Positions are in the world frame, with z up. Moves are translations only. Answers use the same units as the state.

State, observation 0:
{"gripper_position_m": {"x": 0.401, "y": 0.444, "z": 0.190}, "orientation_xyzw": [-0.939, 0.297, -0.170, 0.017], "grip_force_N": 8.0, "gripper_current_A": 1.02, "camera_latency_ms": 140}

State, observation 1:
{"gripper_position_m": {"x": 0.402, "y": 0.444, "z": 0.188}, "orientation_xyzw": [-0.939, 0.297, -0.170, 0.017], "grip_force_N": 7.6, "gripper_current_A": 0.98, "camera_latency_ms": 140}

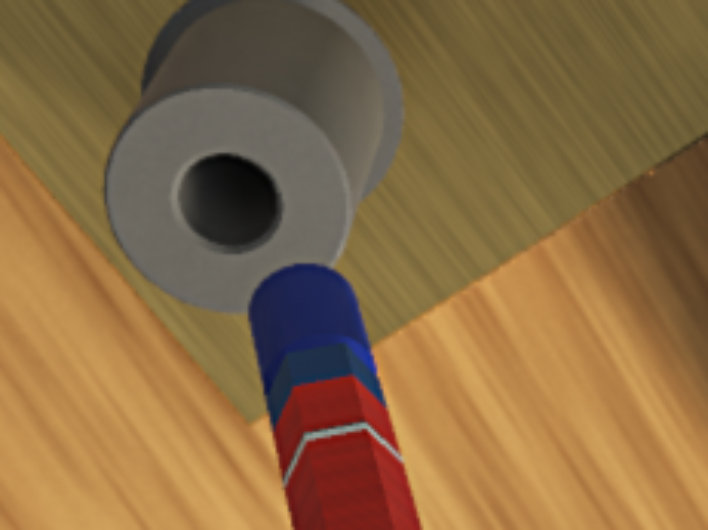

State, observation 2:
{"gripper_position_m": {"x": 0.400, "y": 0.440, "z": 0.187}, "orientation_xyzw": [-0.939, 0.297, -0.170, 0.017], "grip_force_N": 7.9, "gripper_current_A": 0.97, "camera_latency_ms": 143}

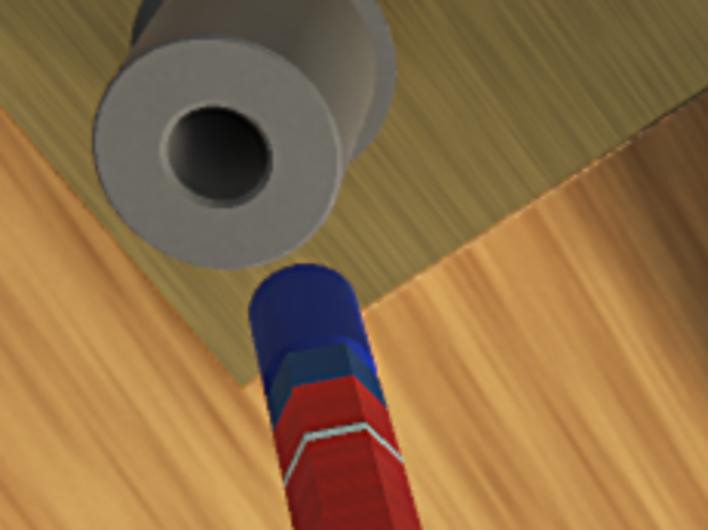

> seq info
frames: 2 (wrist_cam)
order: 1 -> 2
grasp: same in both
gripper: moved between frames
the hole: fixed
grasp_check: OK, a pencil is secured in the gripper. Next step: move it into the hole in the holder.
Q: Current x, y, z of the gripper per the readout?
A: {"x": 0.400, "y": 0.440, "z": 0.187}
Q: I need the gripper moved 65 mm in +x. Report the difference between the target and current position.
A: {"x": 0.065, "y": 0.000, "z": 0.000}
